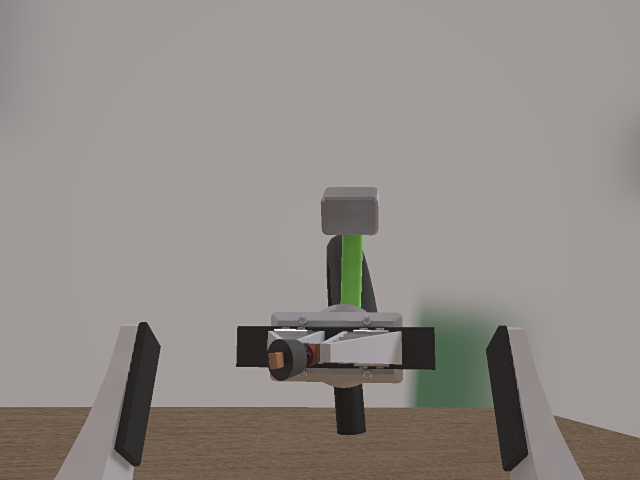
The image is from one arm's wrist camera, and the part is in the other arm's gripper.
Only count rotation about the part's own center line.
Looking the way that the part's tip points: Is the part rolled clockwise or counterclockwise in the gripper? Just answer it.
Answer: Clockwise

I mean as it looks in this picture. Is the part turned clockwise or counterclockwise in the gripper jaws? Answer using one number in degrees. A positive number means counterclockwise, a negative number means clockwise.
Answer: 6.5
